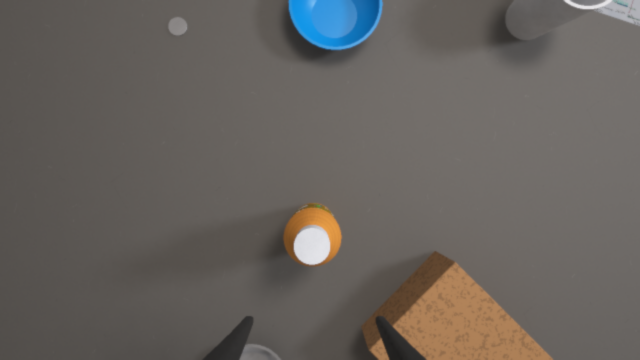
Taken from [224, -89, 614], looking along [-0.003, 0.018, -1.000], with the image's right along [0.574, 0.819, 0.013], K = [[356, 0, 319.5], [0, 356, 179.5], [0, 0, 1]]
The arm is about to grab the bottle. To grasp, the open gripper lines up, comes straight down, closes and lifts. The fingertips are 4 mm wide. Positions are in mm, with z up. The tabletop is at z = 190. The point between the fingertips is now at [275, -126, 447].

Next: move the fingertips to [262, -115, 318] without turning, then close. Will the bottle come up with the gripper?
Yes.
